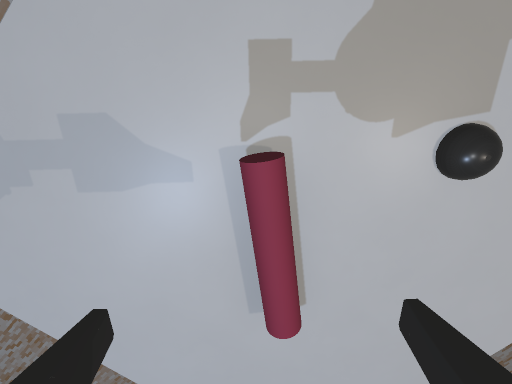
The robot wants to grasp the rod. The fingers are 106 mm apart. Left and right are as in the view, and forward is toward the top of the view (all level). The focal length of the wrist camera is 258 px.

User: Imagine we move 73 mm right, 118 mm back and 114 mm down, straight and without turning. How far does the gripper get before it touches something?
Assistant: About 166 mm

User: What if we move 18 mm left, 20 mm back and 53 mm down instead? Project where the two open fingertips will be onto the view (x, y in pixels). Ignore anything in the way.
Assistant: [132, 276] and [314, 270]

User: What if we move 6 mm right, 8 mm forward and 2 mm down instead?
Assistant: [126, 300] and [420, 291]

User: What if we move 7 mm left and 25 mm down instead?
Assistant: [124, 277] and [356, 270]
